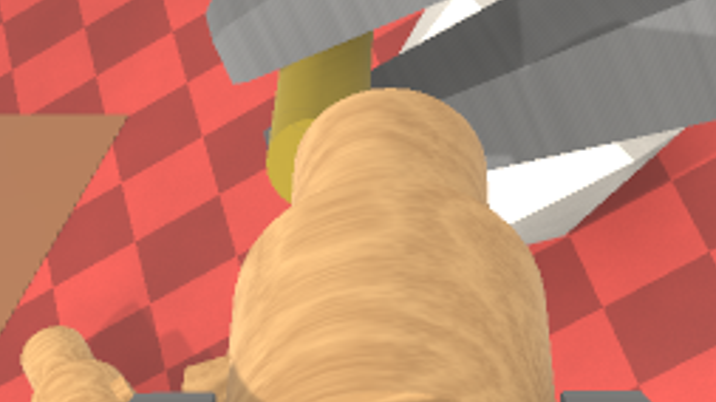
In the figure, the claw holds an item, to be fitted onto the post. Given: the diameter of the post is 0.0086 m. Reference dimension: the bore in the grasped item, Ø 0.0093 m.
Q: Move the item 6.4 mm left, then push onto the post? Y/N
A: No. Tilt the item's tail end 5 deg to the near side, pivoting on its leading end. Then make that move, and slide it straight on.
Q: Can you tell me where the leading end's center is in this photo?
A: (390, 174)
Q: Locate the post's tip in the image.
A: (316, 165)
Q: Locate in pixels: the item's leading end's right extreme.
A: (486, 180)
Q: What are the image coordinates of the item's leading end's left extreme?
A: (293, 168)
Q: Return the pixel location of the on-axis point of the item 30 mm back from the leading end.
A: (389, 382)
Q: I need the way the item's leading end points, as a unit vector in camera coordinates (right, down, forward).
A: [0.01, -0.68, 0.73]
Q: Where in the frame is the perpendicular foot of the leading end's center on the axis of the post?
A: (315, 173)
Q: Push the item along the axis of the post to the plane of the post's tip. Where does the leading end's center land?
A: (390, 166)
